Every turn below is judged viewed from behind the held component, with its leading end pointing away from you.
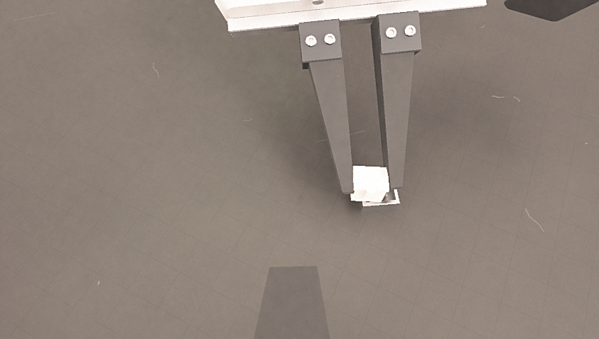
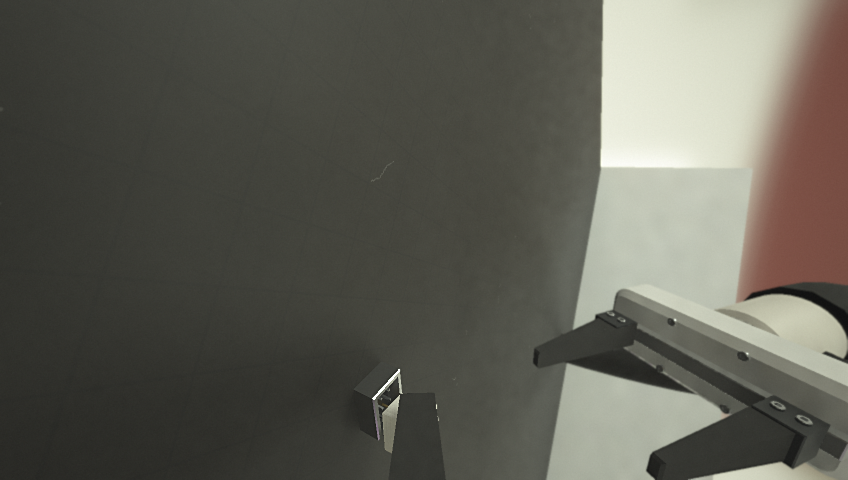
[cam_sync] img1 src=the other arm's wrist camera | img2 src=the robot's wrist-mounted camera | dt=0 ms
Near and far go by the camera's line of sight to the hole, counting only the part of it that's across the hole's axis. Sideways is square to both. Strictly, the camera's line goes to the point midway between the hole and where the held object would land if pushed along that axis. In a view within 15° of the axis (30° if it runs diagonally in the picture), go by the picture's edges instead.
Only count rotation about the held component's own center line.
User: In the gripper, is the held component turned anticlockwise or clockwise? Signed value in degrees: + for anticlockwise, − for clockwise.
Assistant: -6.9
